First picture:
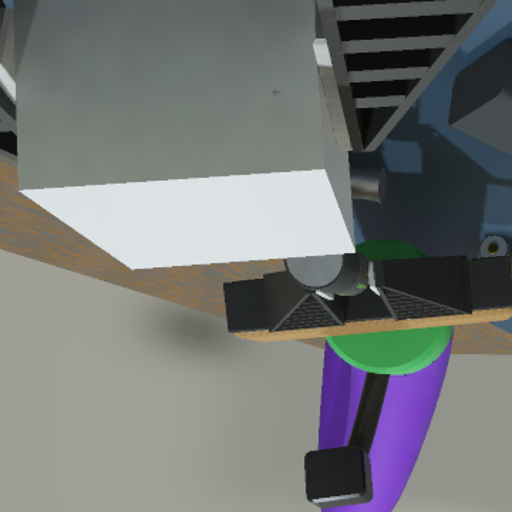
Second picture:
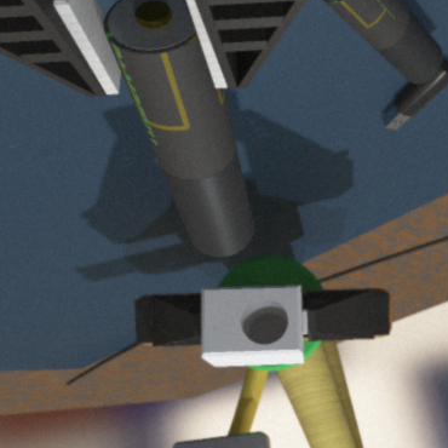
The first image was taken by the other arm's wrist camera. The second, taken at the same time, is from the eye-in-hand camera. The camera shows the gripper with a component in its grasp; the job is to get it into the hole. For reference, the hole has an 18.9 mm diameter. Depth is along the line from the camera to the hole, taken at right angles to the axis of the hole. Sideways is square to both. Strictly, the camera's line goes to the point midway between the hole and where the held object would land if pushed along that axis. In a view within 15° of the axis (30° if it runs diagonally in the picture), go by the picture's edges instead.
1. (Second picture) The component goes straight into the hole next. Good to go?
No. Tilt the component's tail end 2° right and 15° down in the image, pivoting on its tip. Shift the component 6 mm right and 12 mm down in the image. Then slide it straight in.
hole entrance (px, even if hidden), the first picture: (213, 195)
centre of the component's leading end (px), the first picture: (314, 258)
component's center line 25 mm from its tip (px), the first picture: (329, 264)
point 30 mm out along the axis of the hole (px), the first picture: (258, 253)
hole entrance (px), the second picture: (264, 321)
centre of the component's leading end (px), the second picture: (222, 230)
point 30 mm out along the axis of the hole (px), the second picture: (257, 304)
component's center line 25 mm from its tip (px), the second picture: (203, 170)
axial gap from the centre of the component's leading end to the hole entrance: 70 mm
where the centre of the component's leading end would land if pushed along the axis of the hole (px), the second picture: (249, 291)
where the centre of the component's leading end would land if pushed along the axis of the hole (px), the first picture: (242, 129)
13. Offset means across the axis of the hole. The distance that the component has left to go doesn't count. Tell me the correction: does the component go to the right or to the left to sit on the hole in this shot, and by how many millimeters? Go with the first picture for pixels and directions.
To the left, 11 millimeters
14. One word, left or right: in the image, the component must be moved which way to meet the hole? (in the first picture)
left
